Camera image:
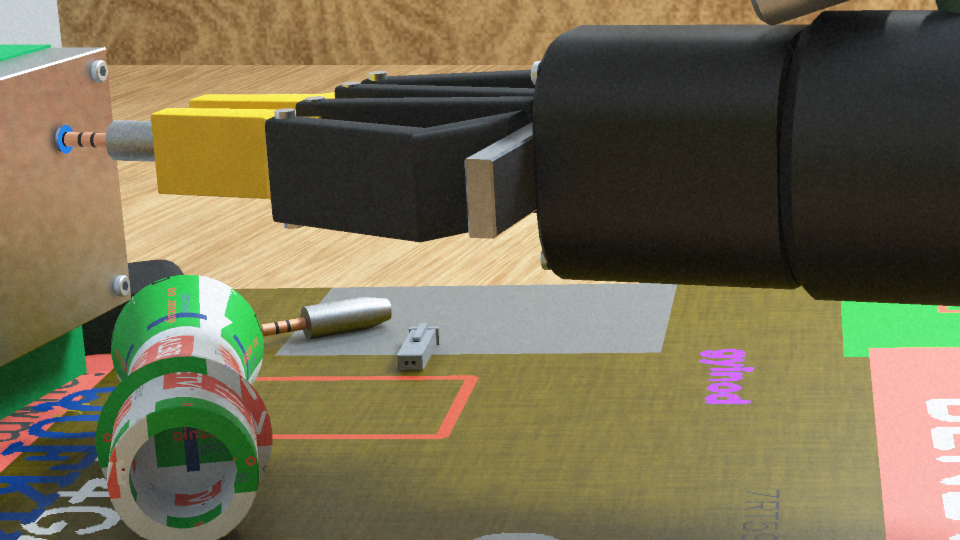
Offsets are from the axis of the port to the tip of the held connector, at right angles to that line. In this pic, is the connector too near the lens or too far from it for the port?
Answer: Too near
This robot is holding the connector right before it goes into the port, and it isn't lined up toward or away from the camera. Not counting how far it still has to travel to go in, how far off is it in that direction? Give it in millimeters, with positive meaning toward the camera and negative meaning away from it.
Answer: +27 mm
